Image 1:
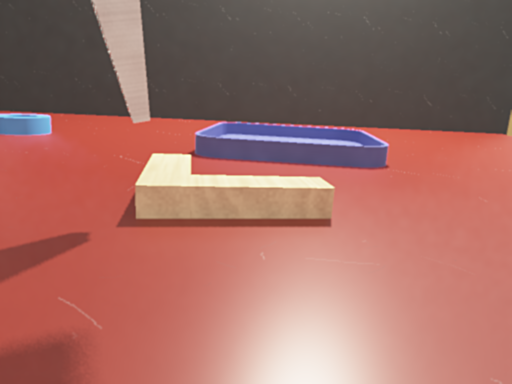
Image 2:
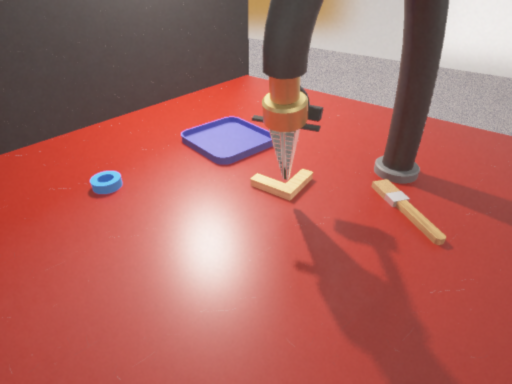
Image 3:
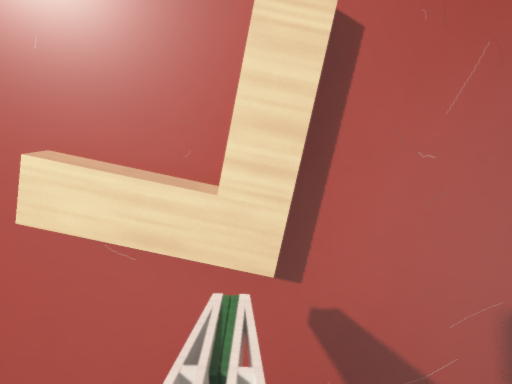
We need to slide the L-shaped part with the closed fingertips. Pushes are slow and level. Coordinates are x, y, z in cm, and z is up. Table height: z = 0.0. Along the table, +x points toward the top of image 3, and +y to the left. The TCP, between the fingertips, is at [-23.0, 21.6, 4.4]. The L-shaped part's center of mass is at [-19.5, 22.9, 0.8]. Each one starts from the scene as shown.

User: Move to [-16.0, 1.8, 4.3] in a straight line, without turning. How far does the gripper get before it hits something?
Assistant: All the way

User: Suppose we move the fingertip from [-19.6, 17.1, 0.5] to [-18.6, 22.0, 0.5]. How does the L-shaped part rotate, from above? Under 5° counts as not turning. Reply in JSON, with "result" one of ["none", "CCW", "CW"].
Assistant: {"result": "CCW"}

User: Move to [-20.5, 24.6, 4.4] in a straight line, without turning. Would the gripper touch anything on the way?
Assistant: No.

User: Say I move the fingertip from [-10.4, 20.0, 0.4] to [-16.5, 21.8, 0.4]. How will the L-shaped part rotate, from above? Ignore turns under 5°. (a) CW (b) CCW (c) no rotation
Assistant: c

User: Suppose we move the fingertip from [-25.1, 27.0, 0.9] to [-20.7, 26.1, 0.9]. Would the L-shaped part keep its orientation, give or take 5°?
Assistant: No.

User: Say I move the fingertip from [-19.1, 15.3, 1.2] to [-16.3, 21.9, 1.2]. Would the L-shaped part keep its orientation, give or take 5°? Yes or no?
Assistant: No
